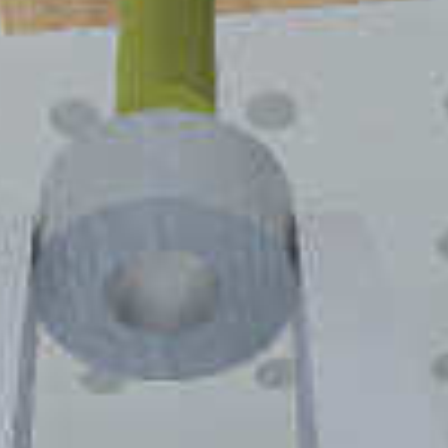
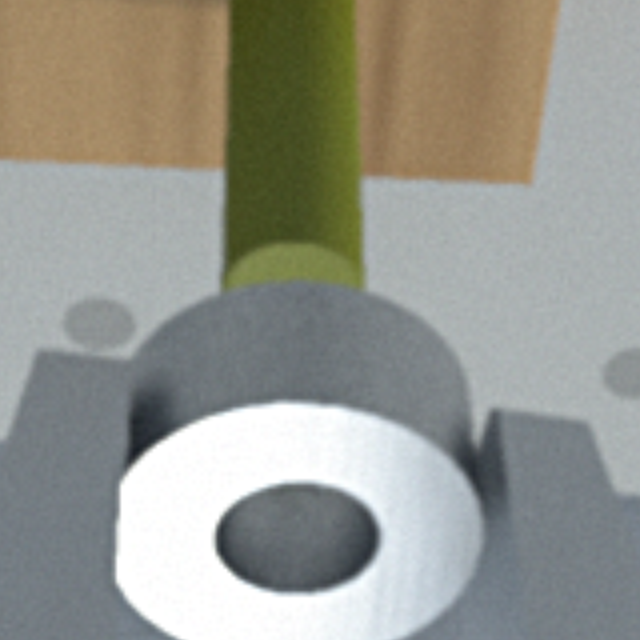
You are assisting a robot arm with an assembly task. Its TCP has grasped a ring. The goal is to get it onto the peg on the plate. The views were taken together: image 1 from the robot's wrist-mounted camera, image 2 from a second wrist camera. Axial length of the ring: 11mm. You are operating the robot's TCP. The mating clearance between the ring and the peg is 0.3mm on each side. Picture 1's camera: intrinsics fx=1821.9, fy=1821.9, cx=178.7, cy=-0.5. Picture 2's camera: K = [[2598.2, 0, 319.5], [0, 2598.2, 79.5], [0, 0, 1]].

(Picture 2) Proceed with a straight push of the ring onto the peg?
Yes. It's lined up and straight, so push it straight on.
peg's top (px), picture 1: (166, 125)
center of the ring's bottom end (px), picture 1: (166, 202)
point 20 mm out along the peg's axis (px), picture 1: (165, 285)
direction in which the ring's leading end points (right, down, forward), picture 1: [0.01, -0.61, 0.79]
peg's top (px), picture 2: (293, 297)
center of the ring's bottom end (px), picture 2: (293, 408)
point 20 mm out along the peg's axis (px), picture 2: (294, 527)
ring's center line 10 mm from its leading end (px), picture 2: (295, 529)
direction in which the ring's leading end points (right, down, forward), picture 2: [-0.02, -0.61, 0.79]
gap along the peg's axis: 10 mm
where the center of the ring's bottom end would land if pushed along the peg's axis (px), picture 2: (293, 297)
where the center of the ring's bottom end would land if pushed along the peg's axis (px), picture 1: (166, 125)
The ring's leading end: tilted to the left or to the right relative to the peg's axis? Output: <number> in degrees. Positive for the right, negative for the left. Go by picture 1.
1
